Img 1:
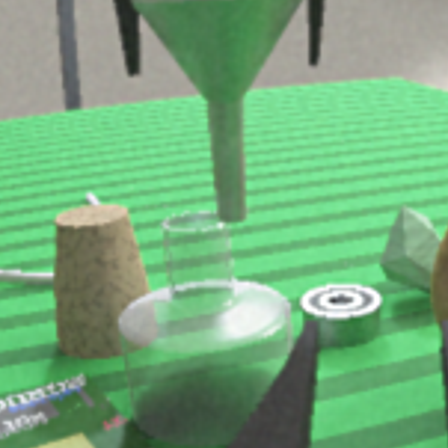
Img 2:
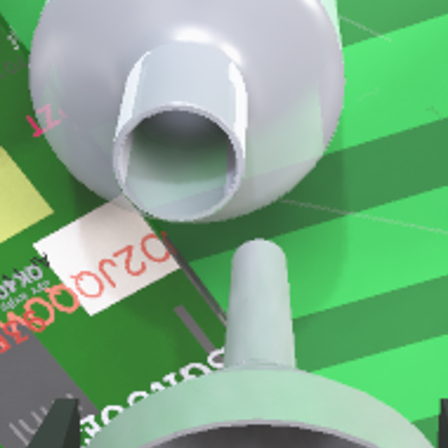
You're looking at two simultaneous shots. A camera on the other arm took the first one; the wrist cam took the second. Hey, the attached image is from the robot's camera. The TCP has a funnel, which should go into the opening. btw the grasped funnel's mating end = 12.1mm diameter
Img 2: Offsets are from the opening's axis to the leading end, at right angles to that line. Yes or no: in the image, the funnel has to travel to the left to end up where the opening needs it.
Yes
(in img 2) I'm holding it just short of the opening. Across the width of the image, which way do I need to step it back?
To the left.
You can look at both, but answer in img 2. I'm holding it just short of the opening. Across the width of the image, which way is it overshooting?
To the right.
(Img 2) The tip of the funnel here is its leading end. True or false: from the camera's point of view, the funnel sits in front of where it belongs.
False
